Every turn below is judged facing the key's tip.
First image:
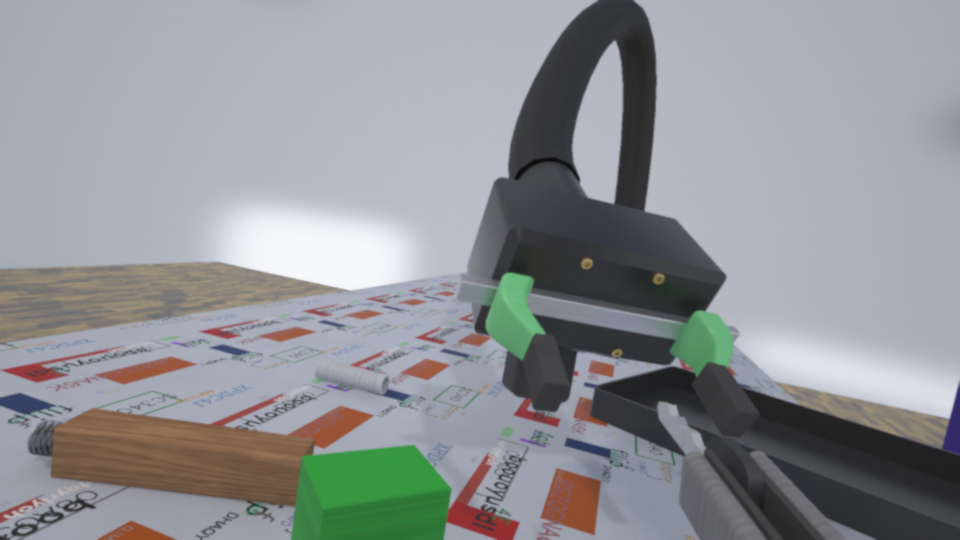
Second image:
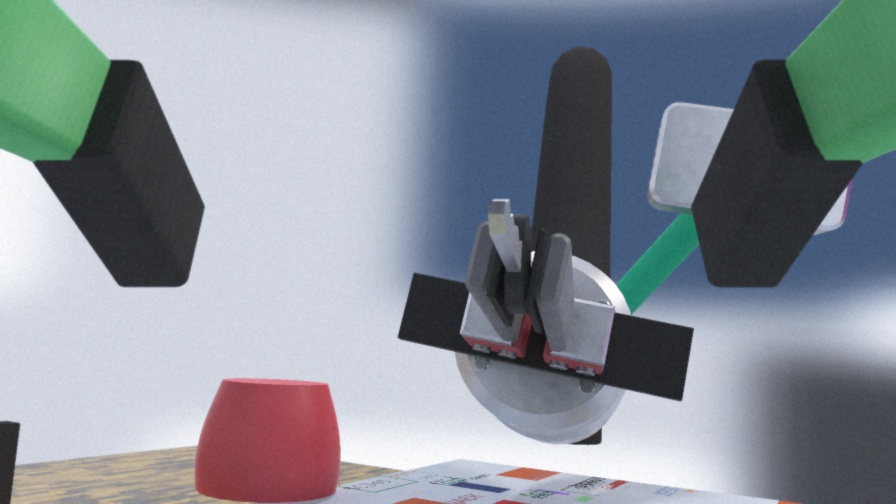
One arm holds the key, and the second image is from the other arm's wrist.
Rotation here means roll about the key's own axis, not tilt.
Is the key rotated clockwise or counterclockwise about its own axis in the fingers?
counterclockwise
